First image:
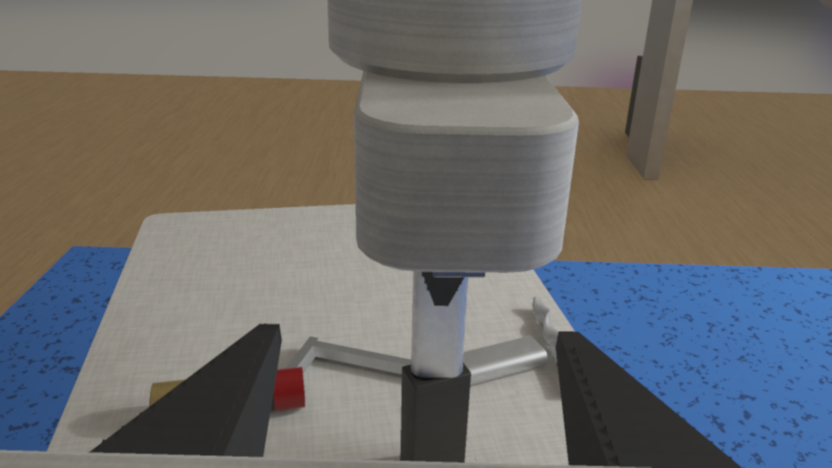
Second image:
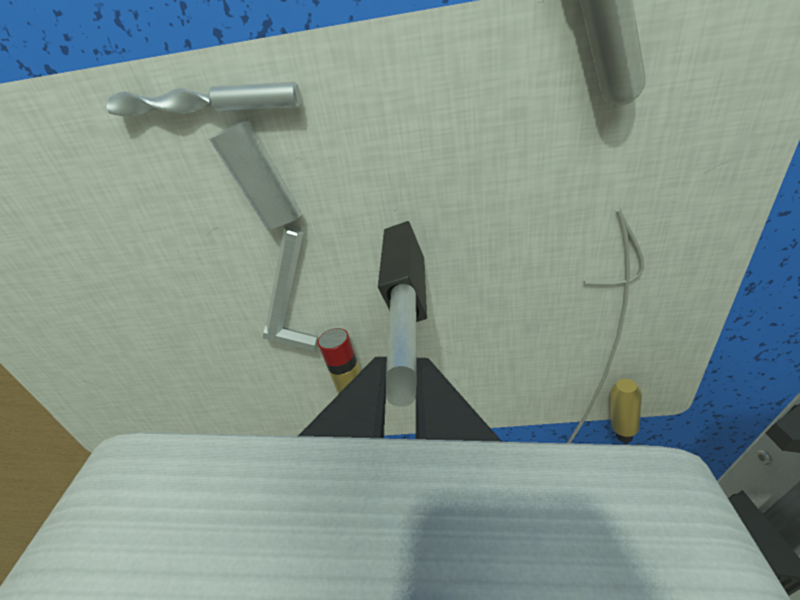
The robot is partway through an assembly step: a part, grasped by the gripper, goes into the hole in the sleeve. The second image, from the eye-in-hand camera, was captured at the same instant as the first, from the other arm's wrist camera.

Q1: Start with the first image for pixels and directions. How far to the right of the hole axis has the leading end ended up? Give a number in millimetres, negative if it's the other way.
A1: 0.0

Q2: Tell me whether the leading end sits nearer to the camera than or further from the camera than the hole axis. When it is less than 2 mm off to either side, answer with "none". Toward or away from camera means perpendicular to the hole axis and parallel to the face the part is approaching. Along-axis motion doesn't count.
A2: none

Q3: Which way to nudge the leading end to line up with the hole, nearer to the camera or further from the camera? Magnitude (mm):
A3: 0.0 mm

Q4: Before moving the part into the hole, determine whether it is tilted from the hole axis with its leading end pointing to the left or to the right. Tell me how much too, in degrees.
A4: 0°

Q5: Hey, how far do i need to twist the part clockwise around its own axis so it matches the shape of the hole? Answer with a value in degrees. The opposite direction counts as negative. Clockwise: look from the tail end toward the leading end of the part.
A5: -22

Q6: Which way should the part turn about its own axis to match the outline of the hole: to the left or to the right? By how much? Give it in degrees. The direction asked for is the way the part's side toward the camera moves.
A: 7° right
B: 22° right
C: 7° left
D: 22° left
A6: B

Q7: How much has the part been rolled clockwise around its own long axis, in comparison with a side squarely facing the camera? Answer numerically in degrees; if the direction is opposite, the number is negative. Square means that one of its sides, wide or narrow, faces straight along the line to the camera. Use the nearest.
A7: -4

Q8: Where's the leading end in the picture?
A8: (436, 369)

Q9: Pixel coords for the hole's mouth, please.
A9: (436, 369)

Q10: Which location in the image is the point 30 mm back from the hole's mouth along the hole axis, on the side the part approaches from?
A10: (439, 301)

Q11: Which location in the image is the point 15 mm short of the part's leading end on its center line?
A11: (438, 336)

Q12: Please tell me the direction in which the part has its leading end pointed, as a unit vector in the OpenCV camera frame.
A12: [-0.02, 0.90, 0.44]

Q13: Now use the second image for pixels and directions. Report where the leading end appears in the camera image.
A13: (403, 303)

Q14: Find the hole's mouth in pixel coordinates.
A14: (403, 303)

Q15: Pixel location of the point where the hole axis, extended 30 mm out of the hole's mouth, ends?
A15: (401, 354)

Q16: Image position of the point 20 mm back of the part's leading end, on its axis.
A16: (402, 335)

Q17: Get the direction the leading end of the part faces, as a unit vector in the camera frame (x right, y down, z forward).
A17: [0.02, -0.60, 0.80]

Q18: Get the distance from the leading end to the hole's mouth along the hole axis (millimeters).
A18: 0.1

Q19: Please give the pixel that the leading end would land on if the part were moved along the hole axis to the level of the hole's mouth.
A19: (403, 303)

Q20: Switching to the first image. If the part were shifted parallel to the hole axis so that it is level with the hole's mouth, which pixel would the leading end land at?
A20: (436, 369)
